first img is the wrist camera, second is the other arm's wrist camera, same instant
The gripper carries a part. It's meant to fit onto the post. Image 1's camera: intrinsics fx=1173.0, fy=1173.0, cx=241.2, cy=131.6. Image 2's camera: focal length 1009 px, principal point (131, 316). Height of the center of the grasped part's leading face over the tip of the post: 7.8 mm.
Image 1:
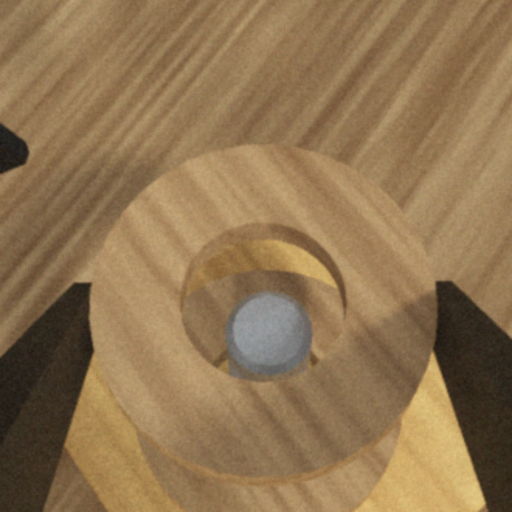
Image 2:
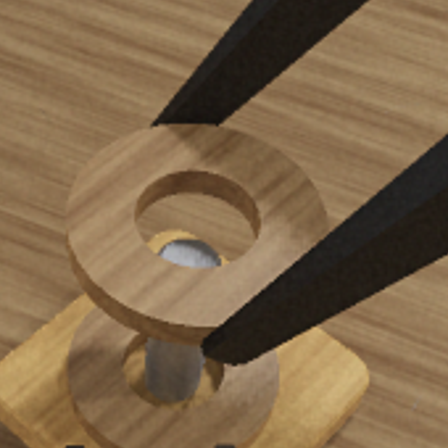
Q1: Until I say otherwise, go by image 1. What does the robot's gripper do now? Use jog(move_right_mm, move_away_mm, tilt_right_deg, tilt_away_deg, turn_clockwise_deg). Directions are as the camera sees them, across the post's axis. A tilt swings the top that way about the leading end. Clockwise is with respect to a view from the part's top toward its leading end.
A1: jog(0.9, 0.1, 0, 0, 0)
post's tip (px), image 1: (269, 329)
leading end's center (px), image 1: (263, 314)
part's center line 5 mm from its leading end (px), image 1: (263, 303)
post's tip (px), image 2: (189, 260)
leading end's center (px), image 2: (194, 239)
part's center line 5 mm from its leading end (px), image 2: (196, 223)
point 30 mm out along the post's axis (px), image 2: (204, 158)
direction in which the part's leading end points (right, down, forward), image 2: [-0.05, 0.57, 0.82]
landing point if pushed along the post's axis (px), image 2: (190, 263)
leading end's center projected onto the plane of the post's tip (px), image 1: (263, 330)
